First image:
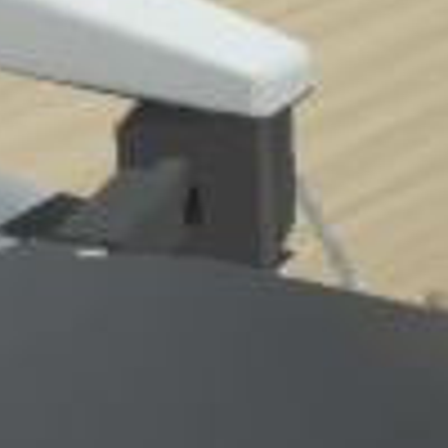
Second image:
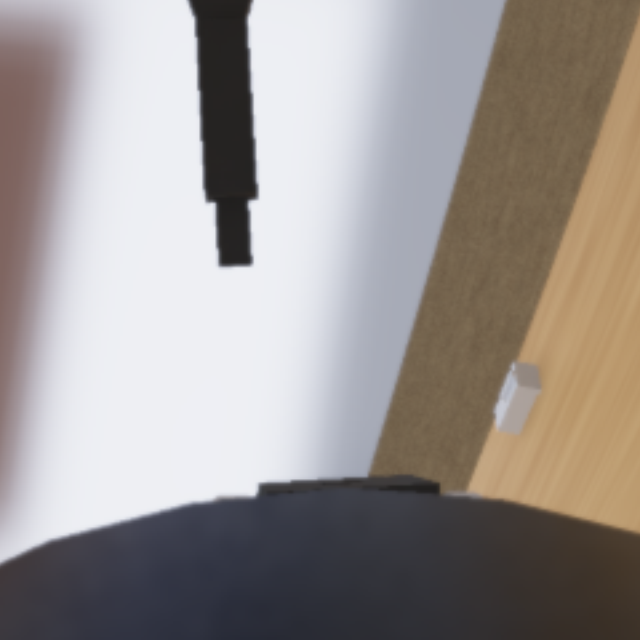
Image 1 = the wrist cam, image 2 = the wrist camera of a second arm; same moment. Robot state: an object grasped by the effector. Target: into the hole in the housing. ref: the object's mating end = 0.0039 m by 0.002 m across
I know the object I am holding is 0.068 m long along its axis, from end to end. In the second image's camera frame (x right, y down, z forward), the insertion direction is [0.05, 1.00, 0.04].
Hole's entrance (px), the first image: [189, 205]
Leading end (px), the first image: [175, 178]
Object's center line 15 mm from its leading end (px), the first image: [130, 225]
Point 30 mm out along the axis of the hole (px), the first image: [119, 301]
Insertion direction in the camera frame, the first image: [0.40, -0.26, 0.88]
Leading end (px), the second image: [235, 266]
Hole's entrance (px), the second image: [343, 482]
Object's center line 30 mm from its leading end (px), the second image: [221, 11]
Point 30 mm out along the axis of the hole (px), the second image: [330, 206]
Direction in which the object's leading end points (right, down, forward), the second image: [0.06, 1.00, 0.08]
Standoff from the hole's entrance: 24.4 mm
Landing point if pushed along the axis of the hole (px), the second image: [245, 484]
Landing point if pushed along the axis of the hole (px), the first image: [226, 112]

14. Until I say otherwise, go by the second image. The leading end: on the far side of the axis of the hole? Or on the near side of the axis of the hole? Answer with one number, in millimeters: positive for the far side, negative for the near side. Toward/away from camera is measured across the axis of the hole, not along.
+3.7

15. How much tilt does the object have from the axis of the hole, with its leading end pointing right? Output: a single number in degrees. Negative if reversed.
+0.6

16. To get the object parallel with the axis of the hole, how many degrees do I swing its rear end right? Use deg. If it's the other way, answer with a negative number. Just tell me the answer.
+0.6

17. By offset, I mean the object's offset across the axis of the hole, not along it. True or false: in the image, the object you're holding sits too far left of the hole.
True

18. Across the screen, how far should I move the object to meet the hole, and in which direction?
10.7 mm to the right

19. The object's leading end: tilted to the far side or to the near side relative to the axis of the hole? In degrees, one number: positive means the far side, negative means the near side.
+2.1

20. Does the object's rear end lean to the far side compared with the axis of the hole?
No

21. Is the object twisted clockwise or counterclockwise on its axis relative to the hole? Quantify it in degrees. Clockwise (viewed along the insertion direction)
Can't tell exactly from this view: somewhere between 22.0° clockwise and 8.0° counterclockwise. I'd look again from closer, or from another side.
